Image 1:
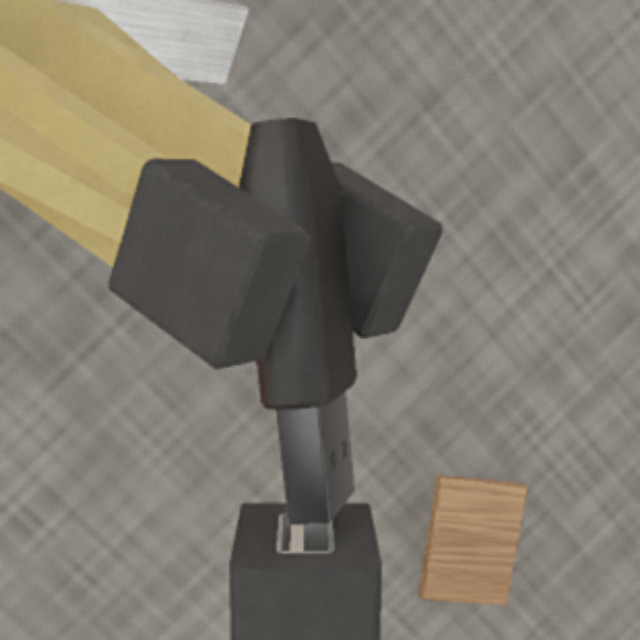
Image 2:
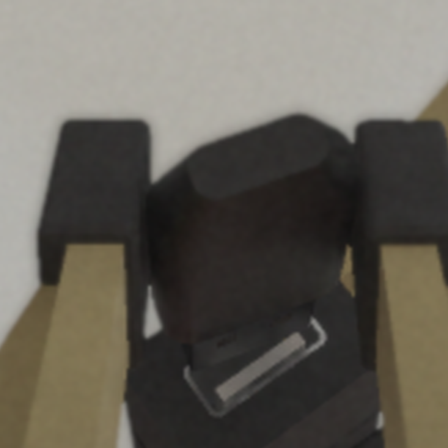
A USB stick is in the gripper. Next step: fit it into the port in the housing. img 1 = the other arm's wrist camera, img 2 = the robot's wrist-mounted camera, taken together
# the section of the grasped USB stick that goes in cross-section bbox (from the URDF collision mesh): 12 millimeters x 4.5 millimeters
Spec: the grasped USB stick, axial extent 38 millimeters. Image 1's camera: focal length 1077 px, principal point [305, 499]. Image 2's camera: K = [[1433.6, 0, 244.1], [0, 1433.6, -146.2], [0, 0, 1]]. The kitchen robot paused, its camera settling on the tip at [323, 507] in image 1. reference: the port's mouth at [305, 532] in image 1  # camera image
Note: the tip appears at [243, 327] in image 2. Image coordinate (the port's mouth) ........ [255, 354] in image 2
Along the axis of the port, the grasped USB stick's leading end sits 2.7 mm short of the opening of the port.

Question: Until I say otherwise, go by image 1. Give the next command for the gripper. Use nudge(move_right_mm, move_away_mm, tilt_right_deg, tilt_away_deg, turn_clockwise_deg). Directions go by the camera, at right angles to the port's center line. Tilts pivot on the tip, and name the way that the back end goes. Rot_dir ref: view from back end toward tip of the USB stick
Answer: nudge(-1.8, -0.1, 6, -2, -15)
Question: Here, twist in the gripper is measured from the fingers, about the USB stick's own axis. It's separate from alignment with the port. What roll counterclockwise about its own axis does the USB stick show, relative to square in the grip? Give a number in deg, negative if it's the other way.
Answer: 21
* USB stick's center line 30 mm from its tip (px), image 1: [293, 213]
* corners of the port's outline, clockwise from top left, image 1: [283, 515], [327, 515], [330, 551], [281, 551]
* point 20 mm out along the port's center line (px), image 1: [305, 343]
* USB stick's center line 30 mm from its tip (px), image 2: [254, 201]
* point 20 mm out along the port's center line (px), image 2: [256, 257]
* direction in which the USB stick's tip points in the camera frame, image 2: [-0.03, 0.59, 0.81]
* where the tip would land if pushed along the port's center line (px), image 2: [243, 339]
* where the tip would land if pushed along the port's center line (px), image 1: [323, 532]
